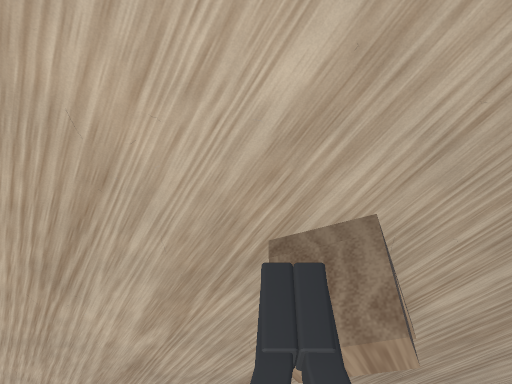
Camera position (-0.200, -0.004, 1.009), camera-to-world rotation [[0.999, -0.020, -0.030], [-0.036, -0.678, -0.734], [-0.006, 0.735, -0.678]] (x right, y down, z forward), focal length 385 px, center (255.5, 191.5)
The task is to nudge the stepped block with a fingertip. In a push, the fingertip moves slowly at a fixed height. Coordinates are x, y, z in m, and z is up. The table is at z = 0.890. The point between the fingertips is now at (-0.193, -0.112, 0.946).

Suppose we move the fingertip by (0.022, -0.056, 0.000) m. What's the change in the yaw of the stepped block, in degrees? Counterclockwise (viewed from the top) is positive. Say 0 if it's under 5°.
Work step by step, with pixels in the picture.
The push goes from (291, 275) to (339, 343).
In the picture, it goes mostly down.
The center of mass is at (346, 302). Projected to the push's height, it's at (357, 368).
The push's line passes through the center of mass.
Pushing down, through the center of mass, slides it with almost no turn.
Answer: 0
